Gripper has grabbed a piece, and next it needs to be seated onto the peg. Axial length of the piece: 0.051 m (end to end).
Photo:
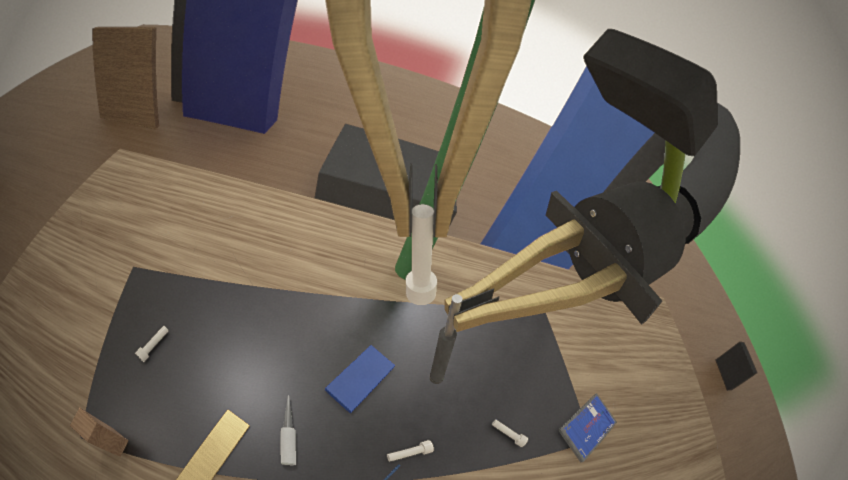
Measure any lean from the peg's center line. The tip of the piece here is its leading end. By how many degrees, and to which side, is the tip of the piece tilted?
3° to the right

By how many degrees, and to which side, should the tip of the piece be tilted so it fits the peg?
3° to the left

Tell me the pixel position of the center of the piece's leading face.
(421,293)

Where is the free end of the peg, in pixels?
(457,298)

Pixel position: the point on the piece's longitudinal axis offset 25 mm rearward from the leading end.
(421,258)

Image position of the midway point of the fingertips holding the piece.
(422,228)

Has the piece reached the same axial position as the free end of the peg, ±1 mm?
Yes

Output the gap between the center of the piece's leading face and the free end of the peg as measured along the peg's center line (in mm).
0.6

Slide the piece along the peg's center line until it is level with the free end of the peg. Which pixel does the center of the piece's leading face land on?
(421,294)

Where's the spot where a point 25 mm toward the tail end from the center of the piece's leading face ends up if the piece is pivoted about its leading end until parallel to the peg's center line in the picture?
(425,258)
